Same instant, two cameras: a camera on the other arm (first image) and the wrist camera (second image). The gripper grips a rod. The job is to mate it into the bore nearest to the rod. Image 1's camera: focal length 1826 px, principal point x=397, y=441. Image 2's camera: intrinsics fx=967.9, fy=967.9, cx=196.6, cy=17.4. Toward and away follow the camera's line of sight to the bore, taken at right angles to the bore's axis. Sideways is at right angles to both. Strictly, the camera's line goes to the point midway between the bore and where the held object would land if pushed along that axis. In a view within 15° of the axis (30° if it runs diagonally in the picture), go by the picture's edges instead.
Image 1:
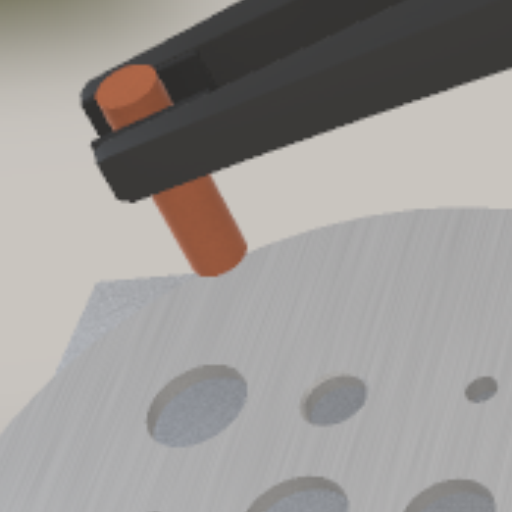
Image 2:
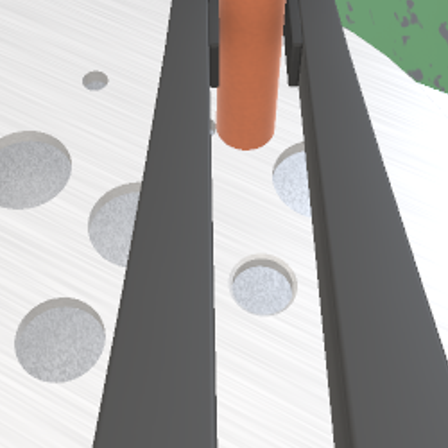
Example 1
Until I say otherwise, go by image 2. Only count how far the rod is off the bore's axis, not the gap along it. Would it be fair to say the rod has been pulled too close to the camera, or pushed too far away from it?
pushed
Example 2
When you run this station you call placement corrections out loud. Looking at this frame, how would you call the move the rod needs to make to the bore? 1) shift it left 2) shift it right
2
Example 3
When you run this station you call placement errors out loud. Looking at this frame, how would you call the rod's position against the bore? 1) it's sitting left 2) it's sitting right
1
